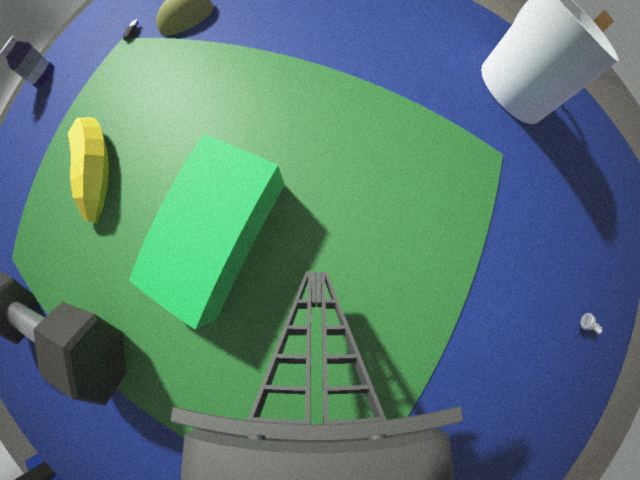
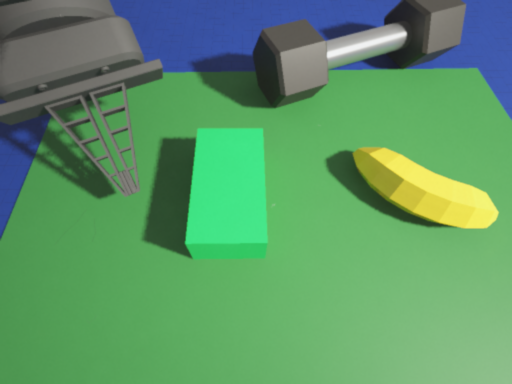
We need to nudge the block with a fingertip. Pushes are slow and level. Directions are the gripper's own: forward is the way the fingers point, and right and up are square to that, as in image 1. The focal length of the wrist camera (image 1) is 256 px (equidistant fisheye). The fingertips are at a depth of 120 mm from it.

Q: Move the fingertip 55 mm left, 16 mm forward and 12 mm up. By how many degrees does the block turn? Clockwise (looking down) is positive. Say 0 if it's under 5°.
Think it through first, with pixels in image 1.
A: The push goes from [316, 274] to [207, 232].
In image 1, it goes mostly left.
The center of mass is at [205, 229]. Projected to the push's height, it's at [199, 227].
The push's line passes through the center of mass.
Pushing left, through the center of mass, slides it with almost no turn.
Answer: 0

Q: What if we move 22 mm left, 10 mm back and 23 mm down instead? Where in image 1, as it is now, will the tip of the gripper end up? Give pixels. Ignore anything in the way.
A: [275, 314]
